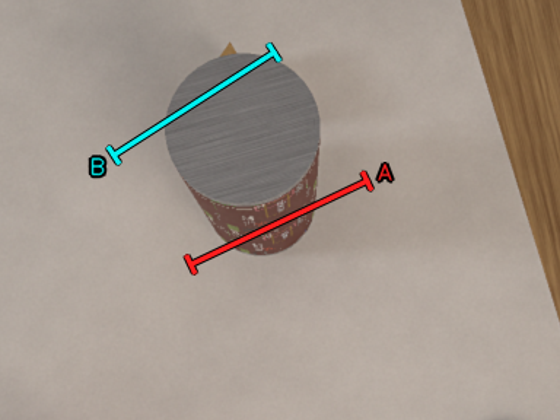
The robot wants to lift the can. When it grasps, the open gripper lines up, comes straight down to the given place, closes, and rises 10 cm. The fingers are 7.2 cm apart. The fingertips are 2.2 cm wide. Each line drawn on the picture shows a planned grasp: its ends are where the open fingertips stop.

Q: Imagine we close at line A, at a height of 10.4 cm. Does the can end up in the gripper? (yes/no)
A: no
